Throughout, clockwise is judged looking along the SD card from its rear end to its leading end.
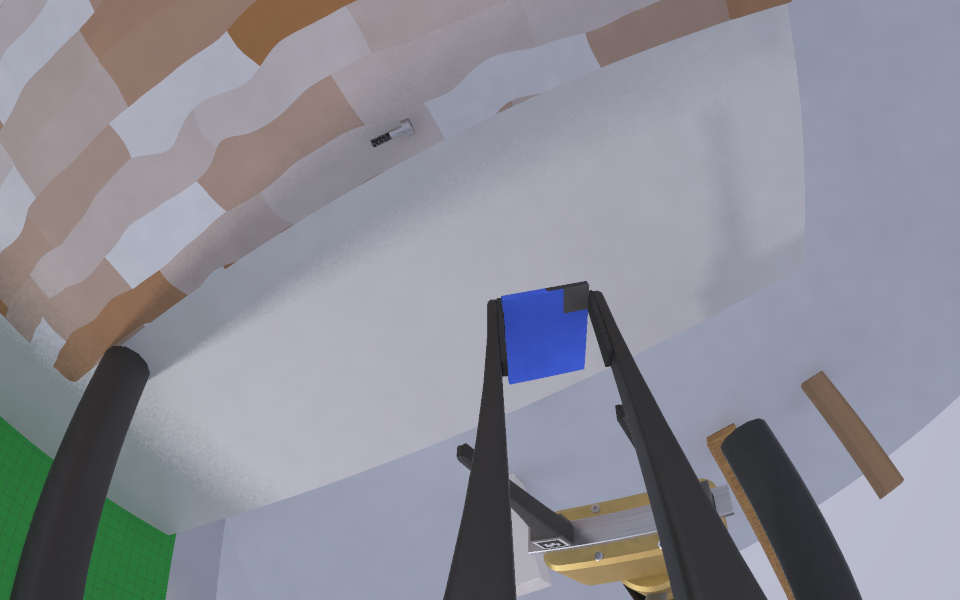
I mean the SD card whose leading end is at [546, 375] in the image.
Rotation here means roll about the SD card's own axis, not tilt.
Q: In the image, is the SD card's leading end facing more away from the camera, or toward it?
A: away

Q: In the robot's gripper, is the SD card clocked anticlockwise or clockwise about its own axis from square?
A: anticlockwise
